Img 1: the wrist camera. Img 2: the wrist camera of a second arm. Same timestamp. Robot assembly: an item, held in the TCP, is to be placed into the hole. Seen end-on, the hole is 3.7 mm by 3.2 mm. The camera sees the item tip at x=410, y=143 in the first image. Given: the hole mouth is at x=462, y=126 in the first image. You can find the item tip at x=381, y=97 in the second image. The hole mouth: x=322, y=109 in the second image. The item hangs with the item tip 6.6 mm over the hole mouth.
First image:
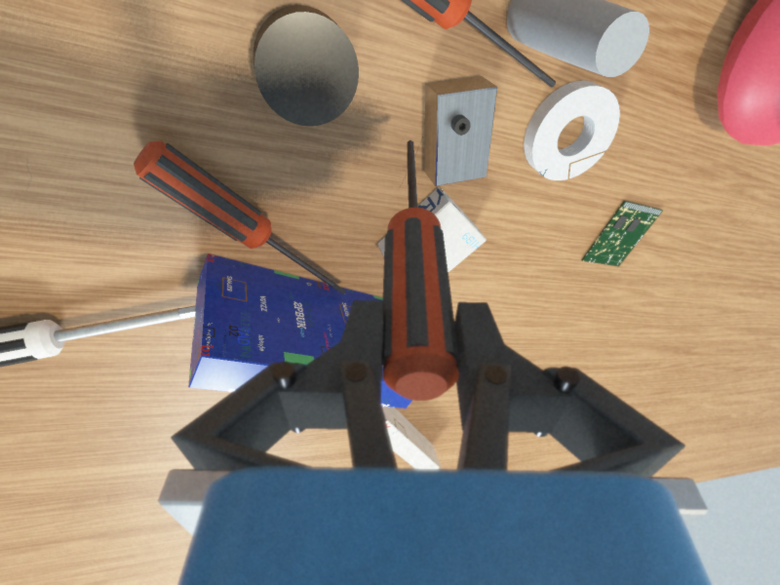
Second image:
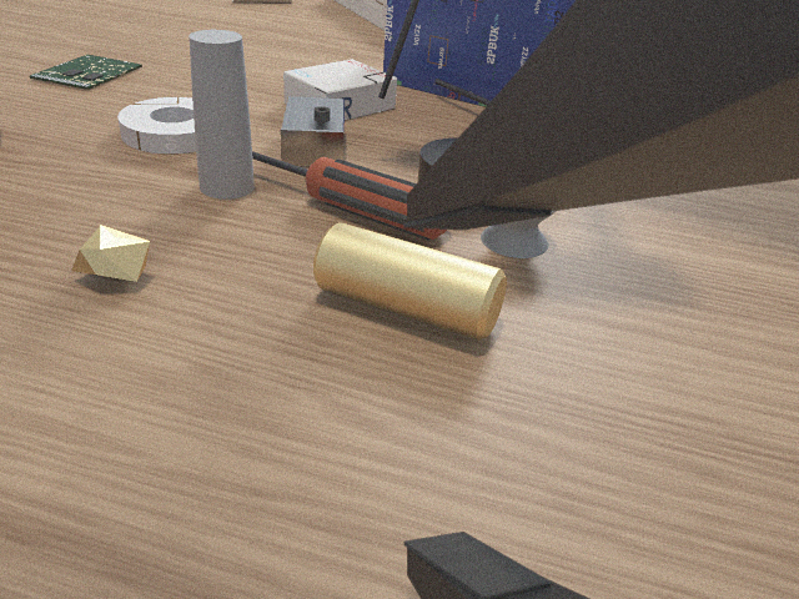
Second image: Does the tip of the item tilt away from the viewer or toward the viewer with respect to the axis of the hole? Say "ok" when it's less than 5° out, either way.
ok
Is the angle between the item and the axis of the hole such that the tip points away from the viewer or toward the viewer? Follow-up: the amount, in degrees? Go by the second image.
1.9° toward
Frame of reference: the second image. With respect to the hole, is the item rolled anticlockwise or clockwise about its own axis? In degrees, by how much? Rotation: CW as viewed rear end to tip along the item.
Can't tell exactly from this view: somewhere between 29.0° clockwise and 5.0° anticlockwise. A closer look or another angle would help.
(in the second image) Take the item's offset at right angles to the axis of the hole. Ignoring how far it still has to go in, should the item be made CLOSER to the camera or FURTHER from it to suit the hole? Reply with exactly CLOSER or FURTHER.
CLOSER
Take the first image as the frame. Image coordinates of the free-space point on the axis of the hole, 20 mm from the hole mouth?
x=480, y=143
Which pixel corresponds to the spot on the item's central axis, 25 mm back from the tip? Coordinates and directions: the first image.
x=411, y=171
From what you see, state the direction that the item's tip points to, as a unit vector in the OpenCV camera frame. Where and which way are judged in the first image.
[0.01, -0.71, 0.70]
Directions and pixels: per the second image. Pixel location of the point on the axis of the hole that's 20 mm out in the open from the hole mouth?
x=322, y=66
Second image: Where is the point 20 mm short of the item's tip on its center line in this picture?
x=395, y=56
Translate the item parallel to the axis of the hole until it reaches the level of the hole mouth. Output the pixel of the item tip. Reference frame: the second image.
x=380, y=111
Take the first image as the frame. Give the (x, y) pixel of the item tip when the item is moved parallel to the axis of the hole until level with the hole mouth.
x=405, y=137
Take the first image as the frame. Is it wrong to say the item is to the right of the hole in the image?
Yes
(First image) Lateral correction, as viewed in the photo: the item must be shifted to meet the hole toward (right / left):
Right
